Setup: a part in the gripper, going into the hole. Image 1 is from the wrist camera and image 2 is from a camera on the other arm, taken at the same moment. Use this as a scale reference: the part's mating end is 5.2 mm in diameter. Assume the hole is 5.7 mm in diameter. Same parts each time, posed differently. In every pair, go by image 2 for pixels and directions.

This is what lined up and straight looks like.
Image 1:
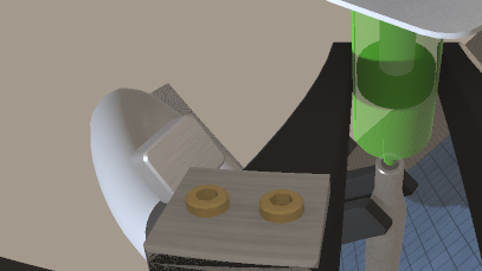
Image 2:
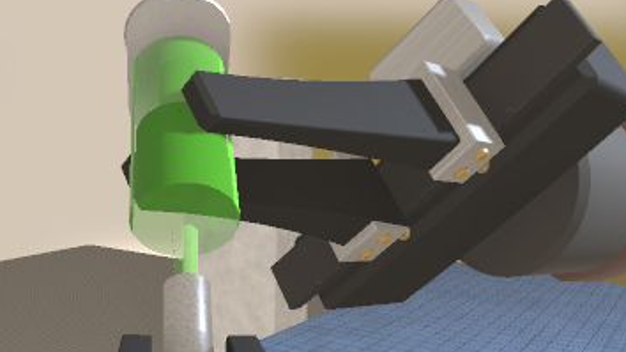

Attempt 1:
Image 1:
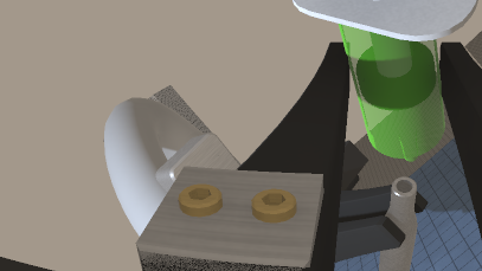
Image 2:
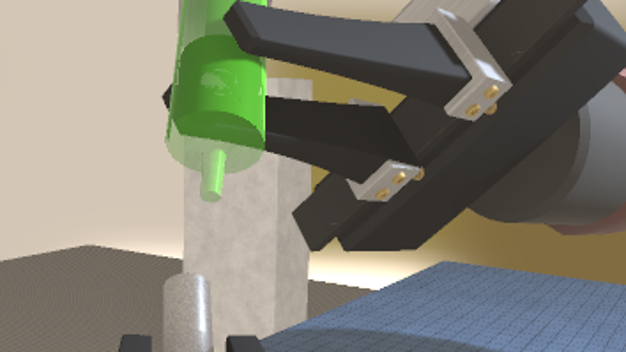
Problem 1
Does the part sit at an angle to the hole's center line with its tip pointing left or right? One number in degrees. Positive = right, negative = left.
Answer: -7

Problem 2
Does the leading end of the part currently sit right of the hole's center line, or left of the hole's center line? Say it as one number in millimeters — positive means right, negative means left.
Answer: 5.5
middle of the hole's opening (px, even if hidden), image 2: x=186, y=285
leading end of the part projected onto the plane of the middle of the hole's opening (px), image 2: x=216, y=297
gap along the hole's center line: 26.3 mm
